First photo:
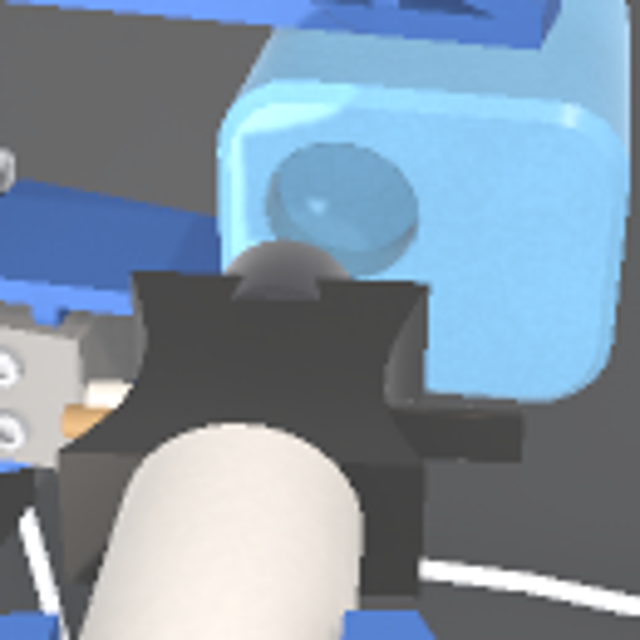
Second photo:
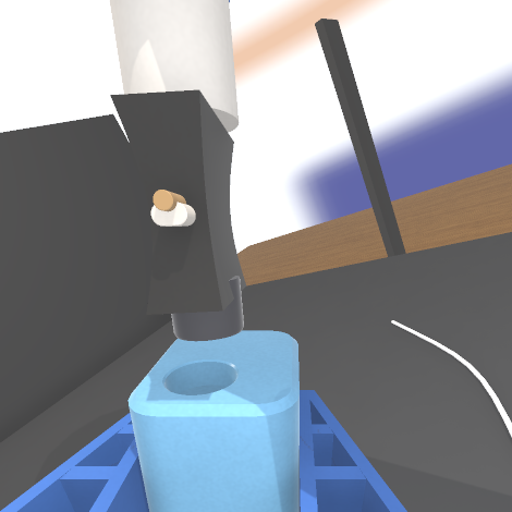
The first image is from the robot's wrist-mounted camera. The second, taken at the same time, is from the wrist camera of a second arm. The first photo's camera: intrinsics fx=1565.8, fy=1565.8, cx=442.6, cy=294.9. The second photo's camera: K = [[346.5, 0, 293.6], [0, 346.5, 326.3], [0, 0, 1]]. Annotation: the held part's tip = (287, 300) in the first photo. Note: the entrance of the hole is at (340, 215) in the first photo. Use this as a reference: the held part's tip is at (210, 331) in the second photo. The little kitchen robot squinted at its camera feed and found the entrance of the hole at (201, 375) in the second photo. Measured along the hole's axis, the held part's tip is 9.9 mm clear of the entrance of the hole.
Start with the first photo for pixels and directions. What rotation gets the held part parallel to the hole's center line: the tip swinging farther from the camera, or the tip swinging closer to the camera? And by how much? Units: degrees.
closer, 4 degrees
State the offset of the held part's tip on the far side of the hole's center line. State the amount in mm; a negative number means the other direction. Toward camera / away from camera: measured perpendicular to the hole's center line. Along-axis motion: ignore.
+3.8
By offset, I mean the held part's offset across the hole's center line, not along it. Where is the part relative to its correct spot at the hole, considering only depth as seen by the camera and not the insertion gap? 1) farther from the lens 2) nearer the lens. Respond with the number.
1
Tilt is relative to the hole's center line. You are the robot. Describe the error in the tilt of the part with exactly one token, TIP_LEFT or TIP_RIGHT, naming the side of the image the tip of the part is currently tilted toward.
TIP_LEFT
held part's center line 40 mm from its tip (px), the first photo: (225, 611)
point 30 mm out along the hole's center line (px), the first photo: (272, 408)
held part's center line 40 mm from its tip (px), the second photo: (177, 55)
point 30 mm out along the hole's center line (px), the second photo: (183, 205)
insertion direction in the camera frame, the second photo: [0.00, 0.94, 0.35]
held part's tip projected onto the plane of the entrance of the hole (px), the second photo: (214, 383)
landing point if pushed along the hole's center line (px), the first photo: (308, 243)
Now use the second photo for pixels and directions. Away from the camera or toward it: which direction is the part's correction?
Away from the camera.
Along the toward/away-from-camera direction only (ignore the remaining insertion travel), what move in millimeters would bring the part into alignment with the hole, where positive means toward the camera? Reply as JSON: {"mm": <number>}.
{"mm": -3.5}
